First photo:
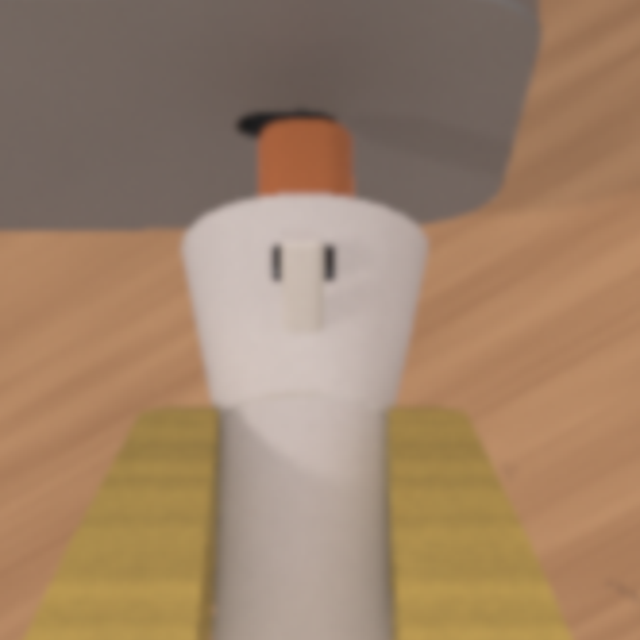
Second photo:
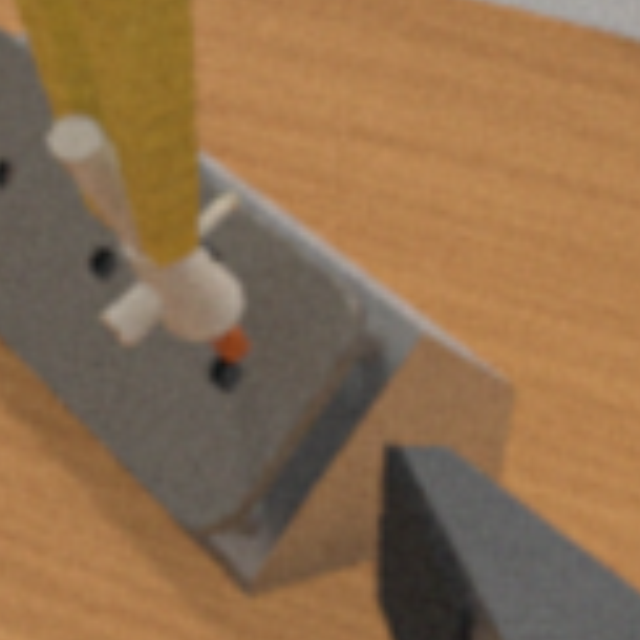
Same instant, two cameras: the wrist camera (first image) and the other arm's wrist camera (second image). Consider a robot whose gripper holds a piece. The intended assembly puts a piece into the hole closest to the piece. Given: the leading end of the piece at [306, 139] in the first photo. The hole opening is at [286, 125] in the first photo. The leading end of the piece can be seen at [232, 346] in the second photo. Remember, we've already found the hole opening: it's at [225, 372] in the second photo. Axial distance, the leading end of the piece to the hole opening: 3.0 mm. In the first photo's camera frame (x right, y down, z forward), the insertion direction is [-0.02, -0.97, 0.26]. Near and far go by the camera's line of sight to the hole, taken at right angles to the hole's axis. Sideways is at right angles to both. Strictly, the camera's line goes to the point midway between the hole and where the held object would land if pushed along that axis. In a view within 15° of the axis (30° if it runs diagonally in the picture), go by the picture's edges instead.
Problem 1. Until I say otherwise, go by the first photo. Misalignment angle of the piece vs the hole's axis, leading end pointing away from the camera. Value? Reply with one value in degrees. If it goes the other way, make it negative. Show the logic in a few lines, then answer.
If it were straight, the piece would be seen about 66° from end-on
It's seen about 48° from end-on
Its tail end leans 66 - 48 = 18° closer to the camera, so its leading end points farther from the camera
=> 18
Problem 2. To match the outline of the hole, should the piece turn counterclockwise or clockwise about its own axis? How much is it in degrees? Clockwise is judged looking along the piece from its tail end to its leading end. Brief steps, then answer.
Across its leading end, its midline runs from [259, 139] to [352, 139]
Matched to the hole, that would run from [259, 138] to [352, 139]
So it's rolled about 1° counterclockwise
=> 1 deg clockwise
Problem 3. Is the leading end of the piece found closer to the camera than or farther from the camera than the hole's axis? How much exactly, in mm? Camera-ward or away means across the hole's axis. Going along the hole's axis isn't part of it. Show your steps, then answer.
The first photo: leading end at [306, 139], hole at [286, 125]
The second photo: leading end at [232, 346], hole at [225, 372]
Let g be the gap along the axis, d the offset away from the first photo's camera, and s the offset to the right in the first photo
s ≈ 1.4 mm
In the first photo it looks 1.0 mm out along the axis: 0.91 g + 0.41 d = 1.0
In the second photo it looks -3.8 mm across the axis (down is positive): 0.99 d + 0.16 s = -3.8
Solving: g = 2.9 mm, d = -4.1 mm
=> 4.1 mm closer
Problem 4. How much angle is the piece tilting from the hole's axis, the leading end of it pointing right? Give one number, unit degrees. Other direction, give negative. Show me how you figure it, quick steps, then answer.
Leading end at [306, 139]
30 mm back along its center line: [303, 498]
If it were straight, that would be at [313, 555]
The difference has a component of 10.2 px left
At about 15.49 px/mm, that's 10.2 / 15.49 = 0.7 mm
Its tail end leans asin(0.7 / 30) = 1° that way, so its leading end points right
=> 1
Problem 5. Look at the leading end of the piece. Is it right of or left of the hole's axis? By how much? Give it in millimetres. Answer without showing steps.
1.4 mm right
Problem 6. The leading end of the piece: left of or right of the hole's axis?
right
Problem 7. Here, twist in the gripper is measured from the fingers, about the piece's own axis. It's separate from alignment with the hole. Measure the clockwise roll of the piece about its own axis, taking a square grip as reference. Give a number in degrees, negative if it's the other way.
0
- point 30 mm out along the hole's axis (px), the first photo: [293, 526]
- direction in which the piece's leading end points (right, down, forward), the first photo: [0.00, -0.83, 0.55]
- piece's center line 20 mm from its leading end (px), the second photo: [165, 257]
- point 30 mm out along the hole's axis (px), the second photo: [78, 296]
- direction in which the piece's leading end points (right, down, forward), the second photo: [0.51, 0.54, 0.67]
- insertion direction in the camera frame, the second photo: [0.71, 0.29, 0.65]
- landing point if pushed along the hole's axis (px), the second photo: [245, 353]
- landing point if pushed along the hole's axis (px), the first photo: [305, 101]
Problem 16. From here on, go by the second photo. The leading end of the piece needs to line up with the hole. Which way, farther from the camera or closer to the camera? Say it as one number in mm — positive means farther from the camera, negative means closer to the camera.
2.0
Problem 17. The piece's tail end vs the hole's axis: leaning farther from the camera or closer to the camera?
closer
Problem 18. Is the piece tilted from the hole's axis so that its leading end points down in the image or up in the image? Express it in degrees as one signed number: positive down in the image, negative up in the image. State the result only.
18
